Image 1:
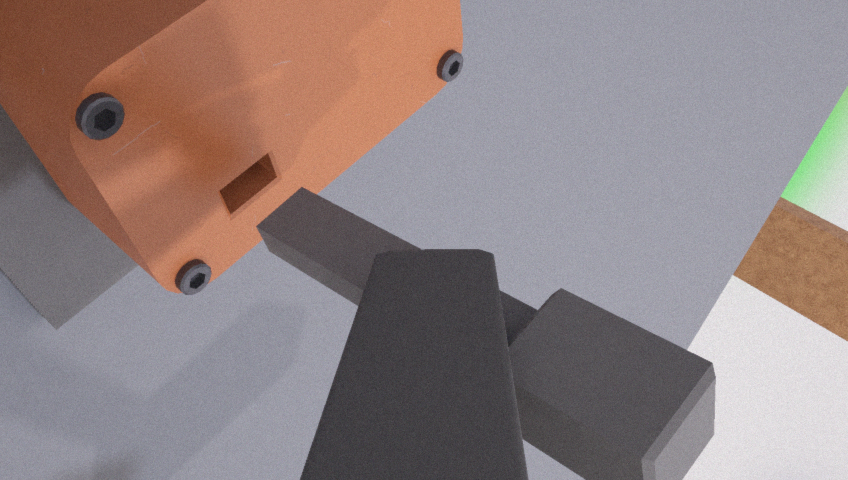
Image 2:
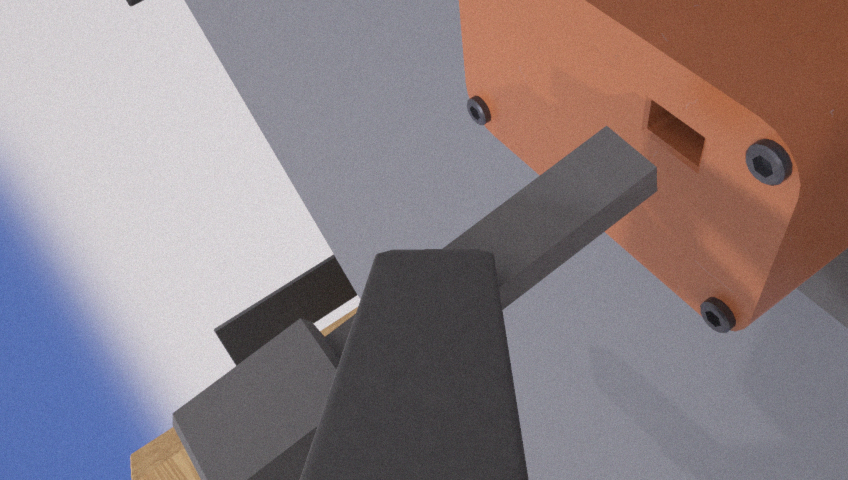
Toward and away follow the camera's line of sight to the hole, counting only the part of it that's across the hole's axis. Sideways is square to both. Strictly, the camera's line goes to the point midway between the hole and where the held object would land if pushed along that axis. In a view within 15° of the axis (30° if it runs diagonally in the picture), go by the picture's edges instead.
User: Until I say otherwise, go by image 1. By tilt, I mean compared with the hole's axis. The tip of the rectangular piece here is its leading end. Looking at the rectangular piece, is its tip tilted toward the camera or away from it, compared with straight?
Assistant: away
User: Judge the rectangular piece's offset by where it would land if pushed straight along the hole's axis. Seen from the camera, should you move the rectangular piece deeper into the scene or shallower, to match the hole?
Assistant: Shallower
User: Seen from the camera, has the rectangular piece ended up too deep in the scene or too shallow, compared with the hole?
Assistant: Too deep
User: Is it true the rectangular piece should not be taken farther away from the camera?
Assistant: Yes
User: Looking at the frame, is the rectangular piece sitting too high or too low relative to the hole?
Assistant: Too low
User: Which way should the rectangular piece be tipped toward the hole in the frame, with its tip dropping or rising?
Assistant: rising
